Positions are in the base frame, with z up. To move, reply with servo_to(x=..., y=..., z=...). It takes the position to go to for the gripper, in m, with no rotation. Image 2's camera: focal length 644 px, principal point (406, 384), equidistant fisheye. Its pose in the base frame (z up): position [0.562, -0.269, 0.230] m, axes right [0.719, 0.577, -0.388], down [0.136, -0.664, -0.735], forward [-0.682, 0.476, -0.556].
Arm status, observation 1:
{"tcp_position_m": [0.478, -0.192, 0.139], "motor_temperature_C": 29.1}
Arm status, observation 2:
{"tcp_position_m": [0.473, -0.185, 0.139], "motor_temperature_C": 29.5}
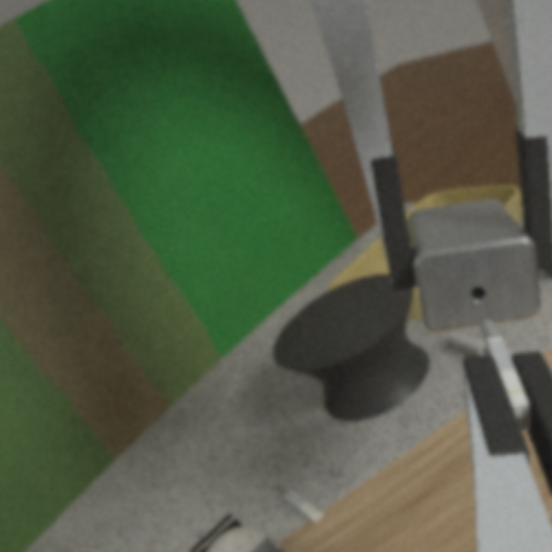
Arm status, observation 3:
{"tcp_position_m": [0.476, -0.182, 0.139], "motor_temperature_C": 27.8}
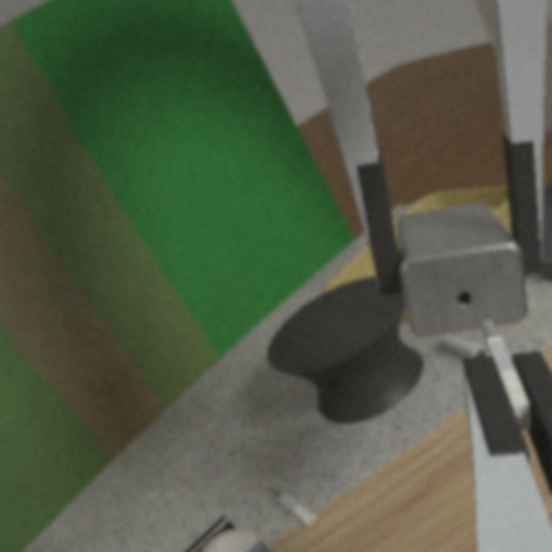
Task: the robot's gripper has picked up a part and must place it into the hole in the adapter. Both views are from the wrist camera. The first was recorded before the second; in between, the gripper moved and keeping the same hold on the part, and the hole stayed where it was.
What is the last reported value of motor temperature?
27.8 C
